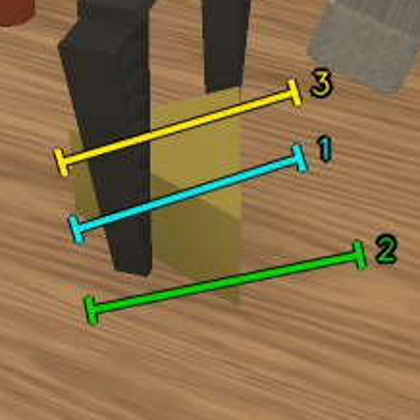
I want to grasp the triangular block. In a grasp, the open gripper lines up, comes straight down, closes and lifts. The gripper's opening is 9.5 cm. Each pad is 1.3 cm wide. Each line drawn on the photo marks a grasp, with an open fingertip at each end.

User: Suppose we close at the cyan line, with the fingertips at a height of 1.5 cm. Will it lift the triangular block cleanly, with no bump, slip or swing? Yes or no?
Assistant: Yes
